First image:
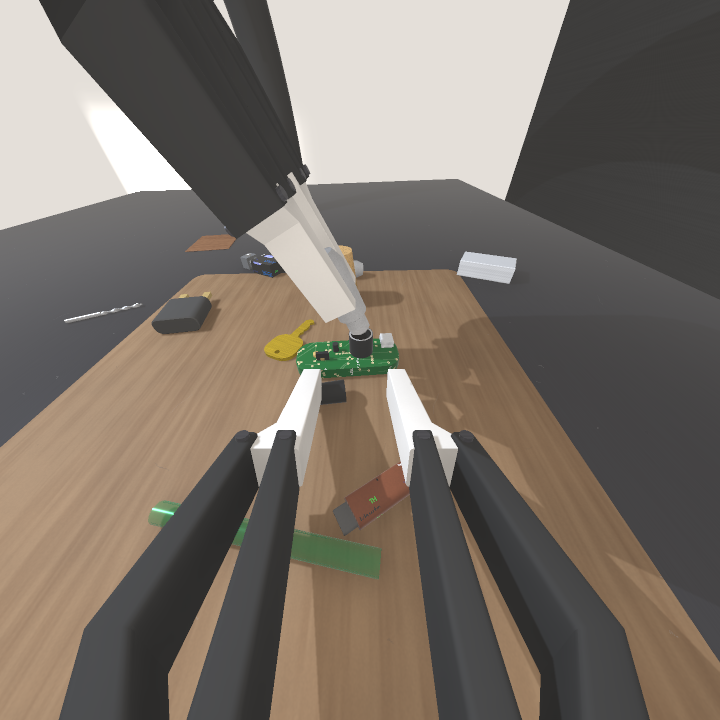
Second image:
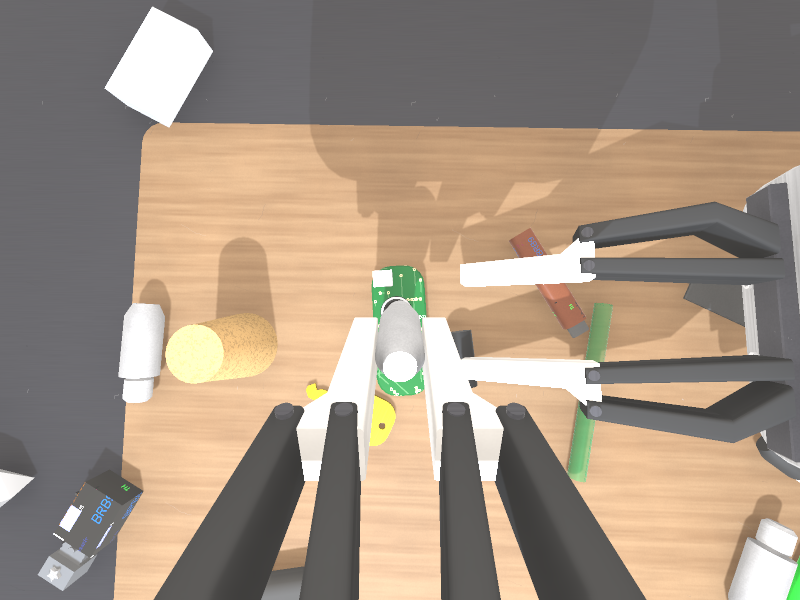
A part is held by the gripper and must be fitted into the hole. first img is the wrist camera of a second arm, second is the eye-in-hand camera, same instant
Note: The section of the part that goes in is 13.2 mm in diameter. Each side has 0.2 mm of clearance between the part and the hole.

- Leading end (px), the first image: x=360, y=330
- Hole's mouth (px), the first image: x=360, y=333
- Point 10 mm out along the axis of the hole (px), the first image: x=360, y=320
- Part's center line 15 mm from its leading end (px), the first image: x=351, y=312
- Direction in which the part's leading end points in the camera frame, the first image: [0.40, 0.67, 0.63]
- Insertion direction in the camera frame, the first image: [0.03, 0.74, 0.67]
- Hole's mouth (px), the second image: x=396, y=312
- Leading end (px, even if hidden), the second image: x=400, y=311
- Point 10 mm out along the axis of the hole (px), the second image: x=395, y=311
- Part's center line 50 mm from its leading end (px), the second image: x=400, y=362
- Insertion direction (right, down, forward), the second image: [0.02, 0.05, 1.00]
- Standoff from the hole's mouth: 4.0 mm
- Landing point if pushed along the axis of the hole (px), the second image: x=400, y=312
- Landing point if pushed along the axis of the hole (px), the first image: x=361, y=335
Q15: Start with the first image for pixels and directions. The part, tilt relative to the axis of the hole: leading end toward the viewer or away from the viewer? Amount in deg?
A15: Away, 1°
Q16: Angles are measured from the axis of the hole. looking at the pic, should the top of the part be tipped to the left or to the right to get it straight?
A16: right
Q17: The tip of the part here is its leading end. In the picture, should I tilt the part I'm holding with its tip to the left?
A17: Yes
